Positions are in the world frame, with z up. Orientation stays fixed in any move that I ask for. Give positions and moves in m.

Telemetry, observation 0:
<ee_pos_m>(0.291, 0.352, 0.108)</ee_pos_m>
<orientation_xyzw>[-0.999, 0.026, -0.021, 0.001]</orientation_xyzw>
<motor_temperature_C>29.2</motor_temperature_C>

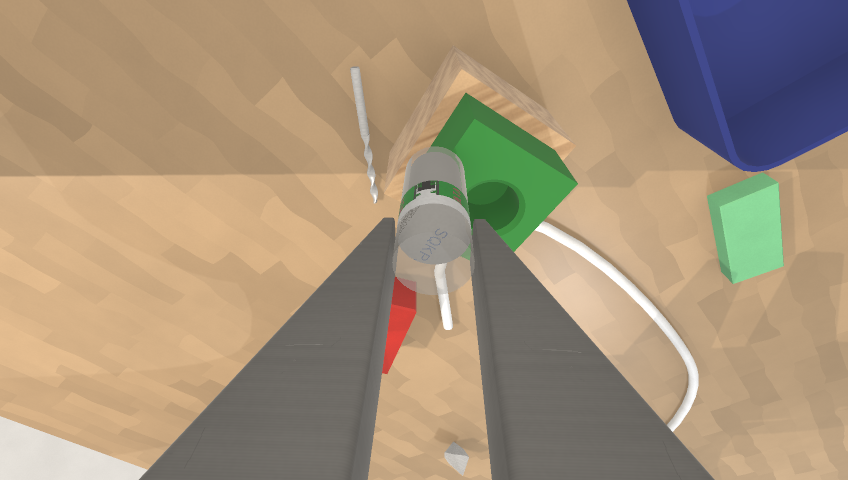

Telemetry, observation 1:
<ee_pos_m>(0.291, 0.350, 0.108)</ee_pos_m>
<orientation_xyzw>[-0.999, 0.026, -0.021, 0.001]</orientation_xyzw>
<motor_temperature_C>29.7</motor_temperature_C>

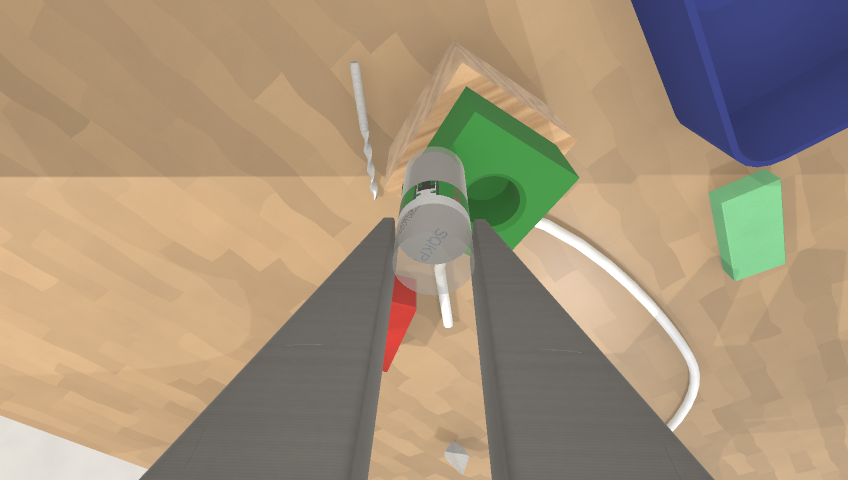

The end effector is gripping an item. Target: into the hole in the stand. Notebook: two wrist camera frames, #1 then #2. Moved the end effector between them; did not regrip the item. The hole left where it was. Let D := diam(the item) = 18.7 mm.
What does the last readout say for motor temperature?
29.7 C
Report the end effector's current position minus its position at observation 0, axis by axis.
(0.000, -0.002, 0.000)
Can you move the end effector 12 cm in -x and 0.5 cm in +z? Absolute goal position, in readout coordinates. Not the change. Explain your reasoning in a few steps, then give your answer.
Now at (0.291, 0.350, 0.108)
Move by (-0.120, 0.000, 0.005)
x: 0.291 - 0.120 = 0.171
y: 0.350 + 0.000 = 0.350
z: 0.108 + 0.005 = 0.113
Answer: (0.171, 0.350, 0.113)
